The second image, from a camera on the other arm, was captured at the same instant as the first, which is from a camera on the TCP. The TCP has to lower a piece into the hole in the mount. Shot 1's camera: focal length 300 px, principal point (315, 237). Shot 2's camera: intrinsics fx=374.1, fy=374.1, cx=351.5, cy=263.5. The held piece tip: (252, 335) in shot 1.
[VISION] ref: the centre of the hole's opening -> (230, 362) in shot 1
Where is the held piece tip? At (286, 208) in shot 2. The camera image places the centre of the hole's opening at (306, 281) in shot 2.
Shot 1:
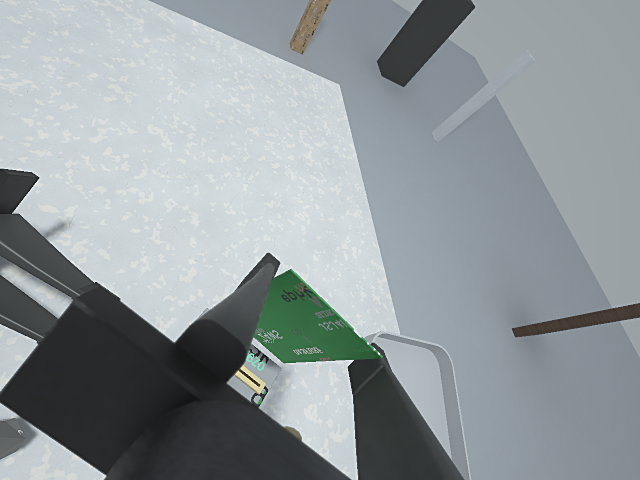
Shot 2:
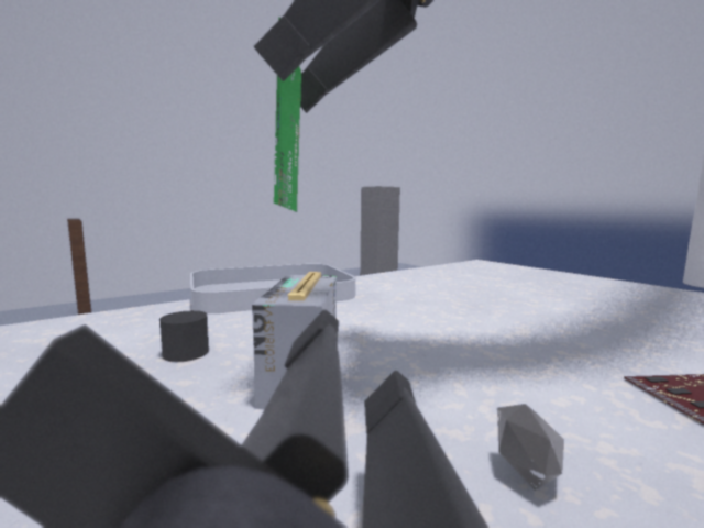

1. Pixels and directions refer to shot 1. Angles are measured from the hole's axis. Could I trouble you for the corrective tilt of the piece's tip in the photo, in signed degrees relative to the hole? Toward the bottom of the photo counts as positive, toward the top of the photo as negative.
+6°

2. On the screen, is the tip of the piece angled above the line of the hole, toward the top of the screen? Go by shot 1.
Yes

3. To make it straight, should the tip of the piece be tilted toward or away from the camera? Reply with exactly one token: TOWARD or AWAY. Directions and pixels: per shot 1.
AWAY

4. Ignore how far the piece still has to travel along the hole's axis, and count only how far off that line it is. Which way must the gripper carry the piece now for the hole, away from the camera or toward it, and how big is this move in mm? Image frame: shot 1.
Toward the camera, 5.6 mm.

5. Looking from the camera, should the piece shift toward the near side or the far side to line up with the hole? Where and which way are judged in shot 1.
Near side
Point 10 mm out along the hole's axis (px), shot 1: (234, 360)
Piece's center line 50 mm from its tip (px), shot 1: (293, 325)
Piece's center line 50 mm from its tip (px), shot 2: (289, 115)
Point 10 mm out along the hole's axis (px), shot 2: (306, 264)
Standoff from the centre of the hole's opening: 41.9 mm
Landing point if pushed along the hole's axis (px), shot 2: (288, 283)
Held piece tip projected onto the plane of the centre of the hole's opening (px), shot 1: (232, 345)
